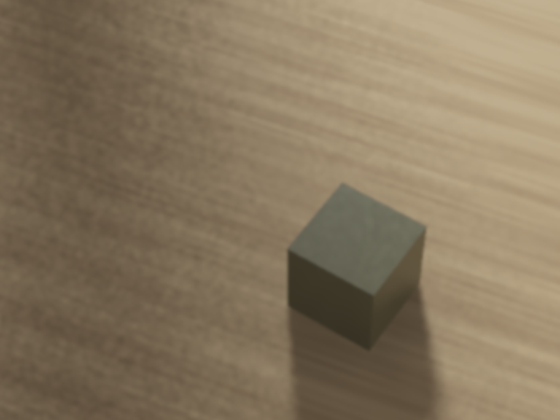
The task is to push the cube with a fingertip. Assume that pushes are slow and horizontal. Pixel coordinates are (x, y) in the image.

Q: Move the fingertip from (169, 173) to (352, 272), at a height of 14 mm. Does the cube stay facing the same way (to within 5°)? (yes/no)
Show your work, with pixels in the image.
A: In the image, it goes mostly right.
The center of mass is at (355, 266). Projected to the push's height, it's at (356, 255).
The push's line passes below the center of mass.
Pushing right, below the center of mass, turns it counterclockwise.
Answer: no
